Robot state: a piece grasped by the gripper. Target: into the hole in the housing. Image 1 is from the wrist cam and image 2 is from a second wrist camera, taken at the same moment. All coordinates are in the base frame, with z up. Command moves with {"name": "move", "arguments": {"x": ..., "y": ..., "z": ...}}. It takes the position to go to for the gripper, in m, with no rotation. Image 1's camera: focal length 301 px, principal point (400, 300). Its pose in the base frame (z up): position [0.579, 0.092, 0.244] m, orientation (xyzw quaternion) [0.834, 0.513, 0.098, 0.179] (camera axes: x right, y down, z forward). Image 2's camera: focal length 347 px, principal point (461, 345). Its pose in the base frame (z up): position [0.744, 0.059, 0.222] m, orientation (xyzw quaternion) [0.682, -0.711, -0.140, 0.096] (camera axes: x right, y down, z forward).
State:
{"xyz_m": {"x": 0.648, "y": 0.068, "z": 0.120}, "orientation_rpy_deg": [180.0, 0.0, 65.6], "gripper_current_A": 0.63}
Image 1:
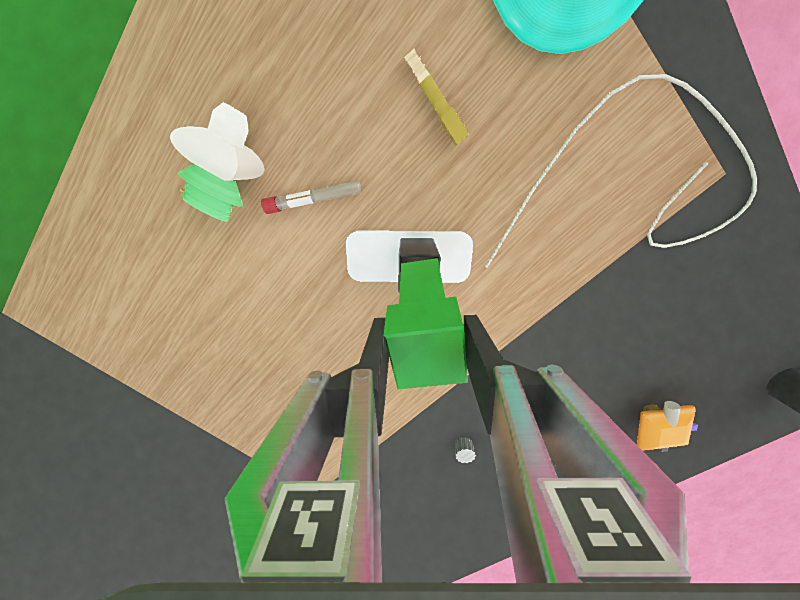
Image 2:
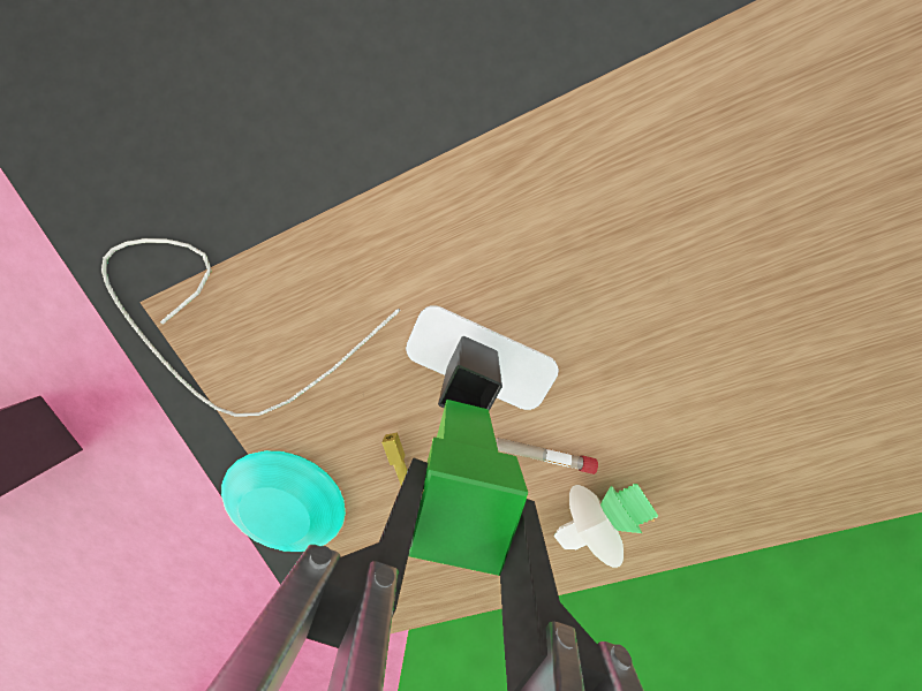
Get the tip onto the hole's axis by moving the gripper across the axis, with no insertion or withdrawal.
{"name": "move", "arguments": {"x": 0.654, "y": 0.064, "z": 0.120}}
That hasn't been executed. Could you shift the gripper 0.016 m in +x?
{"name": "move", "arguments": {"x": 0.664, "y": 0.068, "z": 0.120}}
